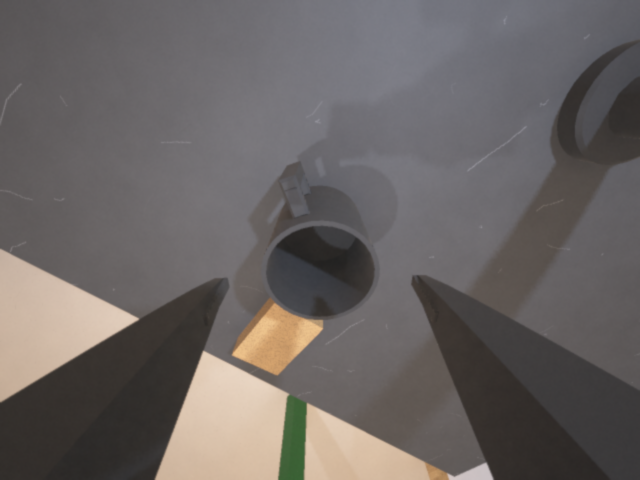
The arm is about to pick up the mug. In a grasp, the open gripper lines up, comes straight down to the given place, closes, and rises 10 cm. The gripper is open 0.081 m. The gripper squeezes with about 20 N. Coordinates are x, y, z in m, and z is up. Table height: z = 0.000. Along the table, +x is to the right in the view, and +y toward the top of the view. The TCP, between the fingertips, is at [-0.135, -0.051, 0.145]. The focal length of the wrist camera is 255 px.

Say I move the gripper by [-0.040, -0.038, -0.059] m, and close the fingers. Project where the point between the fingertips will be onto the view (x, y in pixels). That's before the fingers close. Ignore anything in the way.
[264, 275]

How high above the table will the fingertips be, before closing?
0.086 m

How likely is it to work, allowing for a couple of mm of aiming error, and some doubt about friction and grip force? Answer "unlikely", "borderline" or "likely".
borderline
